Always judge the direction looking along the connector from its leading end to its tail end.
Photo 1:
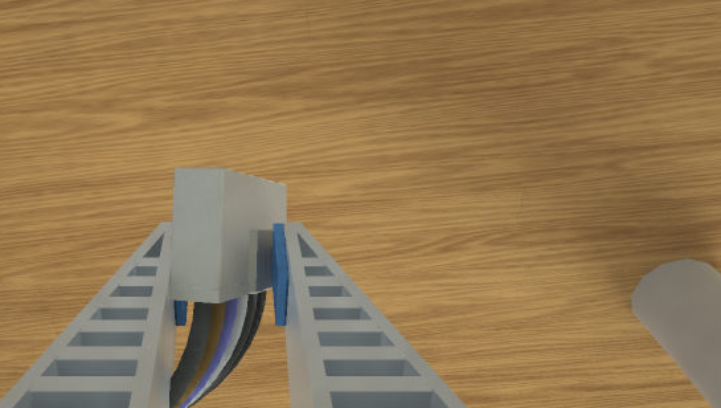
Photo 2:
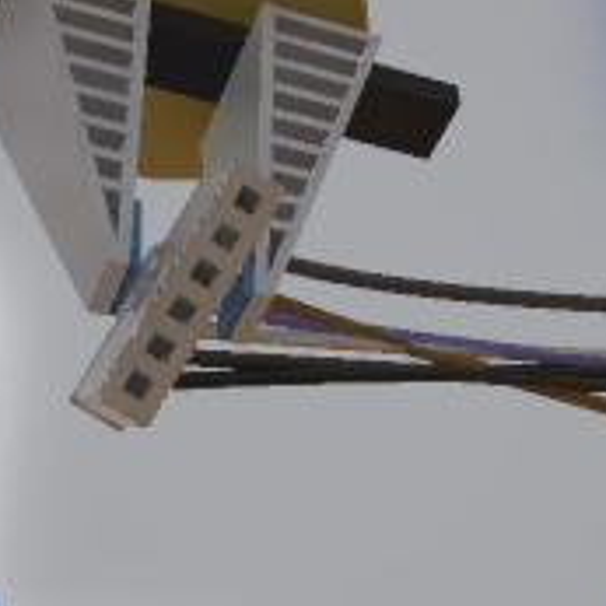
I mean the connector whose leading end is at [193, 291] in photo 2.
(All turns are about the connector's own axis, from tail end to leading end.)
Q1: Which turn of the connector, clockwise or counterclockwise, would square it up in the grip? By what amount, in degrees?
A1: 20° counterclockwise
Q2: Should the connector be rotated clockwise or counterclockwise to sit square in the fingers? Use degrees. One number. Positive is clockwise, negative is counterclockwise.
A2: -20
